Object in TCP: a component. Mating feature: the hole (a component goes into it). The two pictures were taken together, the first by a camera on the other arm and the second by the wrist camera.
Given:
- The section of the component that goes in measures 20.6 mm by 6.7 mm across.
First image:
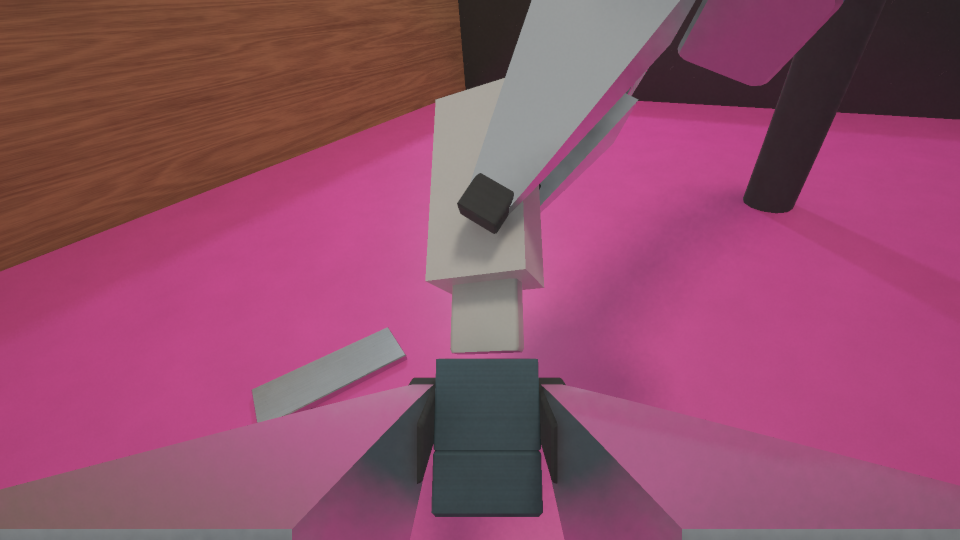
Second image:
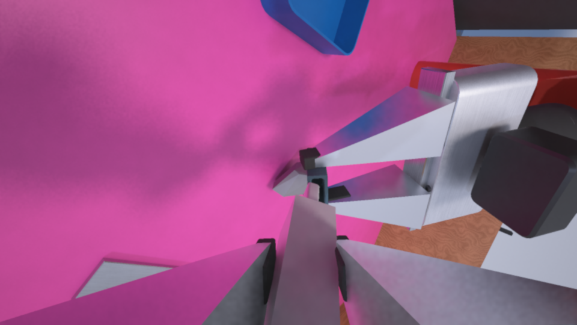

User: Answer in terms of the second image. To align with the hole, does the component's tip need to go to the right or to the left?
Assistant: right
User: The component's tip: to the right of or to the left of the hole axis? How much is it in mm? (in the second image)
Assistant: left, 5.7 mm
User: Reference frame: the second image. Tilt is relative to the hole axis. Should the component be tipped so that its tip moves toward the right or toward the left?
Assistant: Its tip should move toward the left.
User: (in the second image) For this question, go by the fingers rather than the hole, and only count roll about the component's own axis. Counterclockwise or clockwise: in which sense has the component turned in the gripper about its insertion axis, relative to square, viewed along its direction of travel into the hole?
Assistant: Clockwise
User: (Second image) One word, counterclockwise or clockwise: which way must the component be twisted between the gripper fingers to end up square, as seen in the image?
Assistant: counterclockwise
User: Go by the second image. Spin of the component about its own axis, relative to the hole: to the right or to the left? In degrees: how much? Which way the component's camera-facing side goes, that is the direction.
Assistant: right, 22°
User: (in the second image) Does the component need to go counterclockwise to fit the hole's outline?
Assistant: Yes
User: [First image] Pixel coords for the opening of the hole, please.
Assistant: [487, 358]
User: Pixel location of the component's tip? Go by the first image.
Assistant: [486, 352]
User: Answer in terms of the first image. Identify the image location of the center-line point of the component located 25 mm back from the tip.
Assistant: [486, 267]
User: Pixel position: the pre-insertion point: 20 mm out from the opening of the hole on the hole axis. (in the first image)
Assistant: [487, 284]
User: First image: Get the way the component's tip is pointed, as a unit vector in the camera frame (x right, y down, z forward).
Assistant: [0.00, 0.94, -0.33]
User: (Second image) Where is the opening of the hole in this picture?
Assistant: [318, 193]
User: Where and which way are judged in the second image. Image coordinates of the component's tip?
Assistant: [308, 195]
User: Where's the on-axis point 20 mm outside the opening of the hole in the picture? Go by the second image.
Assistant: [320, 218]
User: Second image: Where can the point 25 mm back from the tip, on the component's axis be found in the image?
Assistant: [304, 229]
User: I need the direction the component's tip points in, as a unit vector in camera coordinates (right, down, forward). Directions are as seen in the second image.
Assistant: [0.13, -0.51, 0.85]
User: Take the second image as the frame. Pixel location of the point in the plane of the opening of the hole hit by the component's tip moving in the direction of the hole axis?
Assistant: [308, 194]
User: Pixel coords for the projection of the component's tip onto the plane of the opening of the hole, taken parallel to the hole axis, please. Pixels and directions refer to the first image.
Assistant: [486, 358]
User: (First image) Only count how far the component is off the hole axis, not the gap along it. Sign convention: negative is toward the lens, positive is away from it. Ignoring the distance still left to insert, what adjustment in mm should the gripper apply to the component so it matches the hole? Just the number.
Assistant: -5.7
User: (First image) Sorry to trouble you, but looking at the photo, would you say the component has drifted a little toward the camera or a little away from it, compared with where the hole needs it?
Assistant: away
